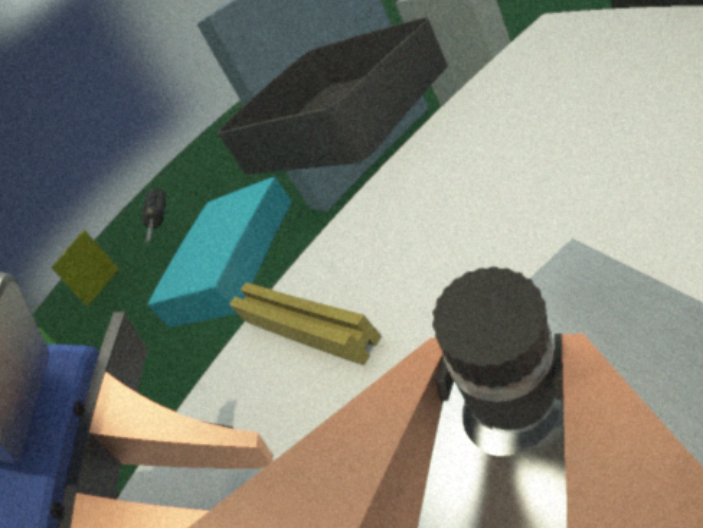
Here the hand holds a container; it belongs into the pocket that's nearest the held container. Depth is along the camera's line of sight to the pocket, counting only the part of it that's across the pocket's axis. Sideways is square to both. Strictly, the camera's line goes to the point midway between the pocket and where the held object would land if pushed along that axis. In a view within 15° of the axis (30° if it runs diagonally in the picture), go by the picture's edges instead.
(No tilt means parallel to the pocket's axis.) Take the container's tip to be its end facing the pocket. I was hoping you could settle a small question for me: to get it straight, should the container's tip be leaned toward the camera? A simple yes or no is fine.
Yes
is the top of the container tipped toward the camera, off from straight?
yes
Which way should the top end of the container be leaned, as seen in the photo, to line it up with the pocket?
Left
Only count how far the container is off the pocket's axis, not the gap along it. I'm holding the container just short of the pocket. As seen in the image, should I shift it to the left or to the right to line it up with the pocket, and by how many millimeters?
To the left, 2.9 mm
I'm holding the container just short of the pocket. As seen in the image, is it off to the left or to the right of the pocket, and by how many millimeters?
To the right, 2.9 mm
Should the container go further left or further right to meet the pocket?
left
